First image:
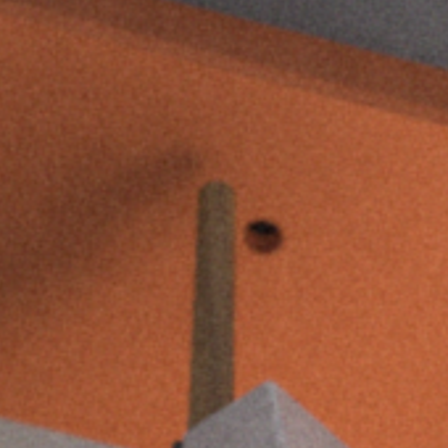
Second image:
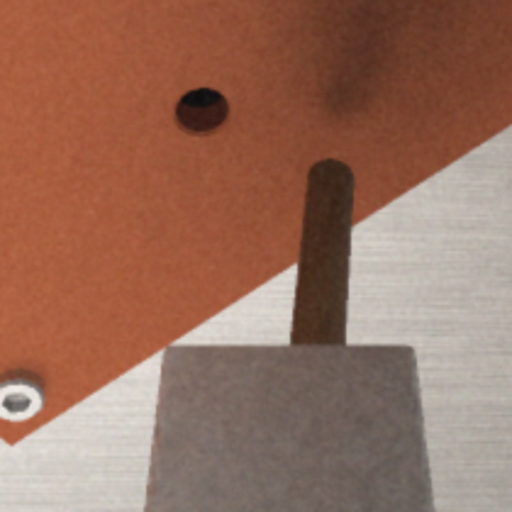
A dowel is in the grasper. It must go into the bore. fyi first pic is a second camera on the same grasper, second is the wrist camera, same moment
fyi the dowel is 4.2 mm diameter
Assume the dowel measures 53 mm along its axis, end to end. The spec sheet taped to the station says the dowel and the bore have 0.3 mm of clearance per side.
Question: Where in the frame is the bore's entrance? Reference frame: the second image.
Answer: [202, 112]
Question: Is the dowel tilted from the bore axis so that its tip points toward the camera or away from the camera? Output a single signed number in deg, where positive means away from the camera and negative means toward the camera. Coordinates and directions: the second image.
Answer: 6
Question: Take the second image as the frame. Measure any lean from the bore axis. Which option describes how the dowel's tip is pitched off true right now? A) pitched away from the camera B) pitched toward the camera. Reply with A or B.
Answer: A
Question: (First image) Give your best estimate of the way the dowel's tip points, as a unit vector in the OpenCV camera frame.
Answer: [0.02, -0.53, 0.85]
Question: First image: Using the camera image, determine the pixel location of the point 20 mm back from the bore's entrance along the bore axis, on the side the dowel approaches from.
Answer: [254, 349]
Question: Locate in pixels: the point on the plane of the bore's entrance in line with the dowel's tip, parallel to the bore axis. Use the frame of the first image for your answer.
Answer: [221, 161]
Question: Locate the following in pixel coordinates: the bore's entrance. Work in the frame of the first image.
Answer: [262, 238]
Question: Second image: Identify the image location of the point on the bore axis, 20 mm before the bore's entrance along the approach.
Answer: [217, 265]
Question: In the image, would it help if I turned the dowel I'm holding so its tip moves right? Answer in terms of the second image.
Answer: No
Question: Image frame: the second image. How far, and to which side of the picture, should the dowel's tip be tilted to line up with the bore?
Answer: 10° to the left
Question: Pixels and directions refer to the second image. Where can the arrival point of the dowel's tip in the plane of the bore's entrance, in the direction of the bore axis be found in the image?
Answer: [320, 129]
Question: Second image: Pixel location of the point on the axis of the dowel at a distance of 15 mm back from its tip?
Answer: [322, 287]
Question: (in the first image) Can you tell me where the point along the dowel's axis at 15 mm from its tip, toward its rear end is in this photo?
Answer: [214, 297]
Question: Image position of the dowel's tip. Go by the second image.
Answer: [330, 177]
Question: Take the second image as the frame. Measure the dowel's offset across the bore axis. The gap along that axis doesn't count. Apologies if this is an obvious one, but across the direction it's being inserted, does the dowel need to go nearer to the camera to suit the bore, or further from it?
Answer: nearer
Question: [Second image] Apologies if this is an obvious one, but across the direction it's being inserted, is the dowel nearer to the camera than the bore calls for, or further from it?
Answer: further
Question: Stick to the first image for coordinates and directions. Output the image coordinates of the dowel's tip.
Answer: [216, 193]
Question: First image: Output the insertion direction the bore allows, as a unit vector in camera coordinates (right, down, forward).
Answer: [0.08, -0.36, 0.93]
